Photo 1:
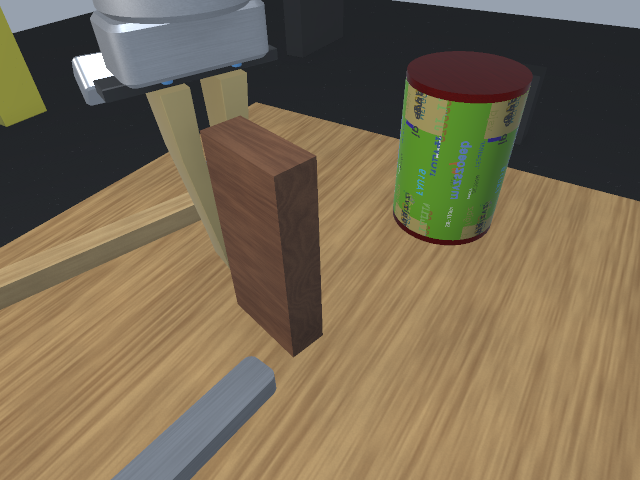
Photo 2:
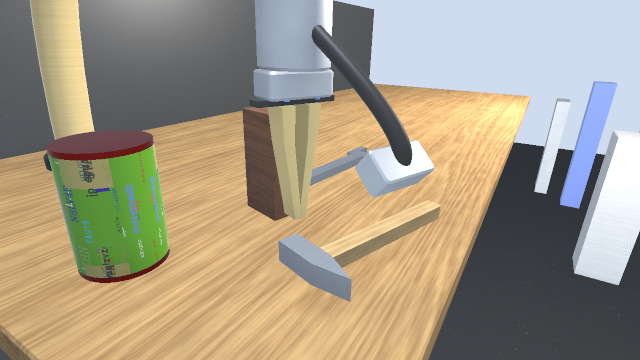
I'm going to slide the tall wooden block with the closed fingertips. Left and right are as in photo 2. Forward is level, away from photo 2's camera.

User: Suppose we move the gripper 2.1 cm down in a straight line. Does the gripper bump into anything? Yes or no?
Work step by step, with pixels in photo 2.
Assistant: Path of the gripper's tip: (294, 214) to (294, 232)
Height above the table: 1.5 cm to -0.6 cm
After 1.6 cm, a finger hits the table at (300, 231).
Answer: Yes
